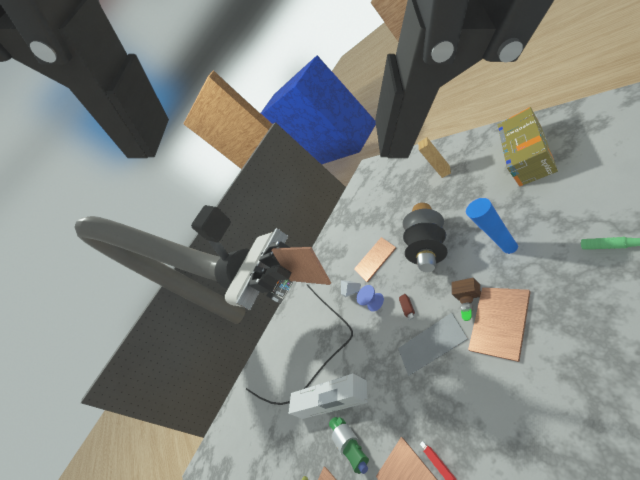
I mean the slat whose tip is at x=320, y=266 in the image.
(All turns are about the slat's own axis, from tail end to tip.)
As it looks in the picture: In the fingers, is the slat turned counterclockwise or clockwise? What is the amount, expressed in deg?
23° clockwise
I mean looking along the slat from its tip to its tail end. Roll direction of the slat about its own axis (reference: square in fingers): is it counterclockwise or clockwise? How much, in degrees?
23° clockwise
